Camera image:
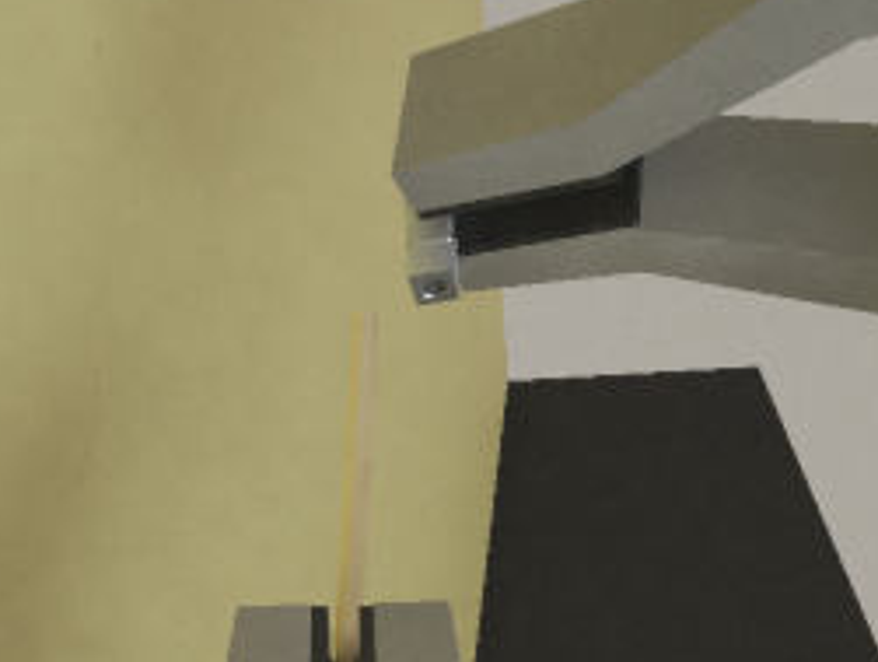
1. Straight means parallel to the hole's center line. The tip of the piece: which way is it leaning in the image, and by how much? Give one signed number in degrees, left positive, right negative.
-4°
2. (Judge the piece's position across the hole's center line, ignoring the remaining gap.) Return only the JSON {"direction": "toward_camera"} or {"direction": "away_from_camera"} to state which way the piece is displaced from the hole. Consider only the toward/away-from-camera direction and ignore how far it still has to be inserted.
{"direction": "toward_camera"}
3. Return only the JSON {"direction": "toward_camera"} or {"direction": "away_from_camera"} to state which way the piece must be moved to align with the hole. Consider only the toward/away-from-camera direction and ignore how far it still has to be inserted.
{"direction": "away_from_camera"}
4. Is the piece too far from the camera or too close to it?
Too close to the camera, by 6.5 mm.
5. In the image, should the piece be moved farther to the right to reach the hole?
Yes
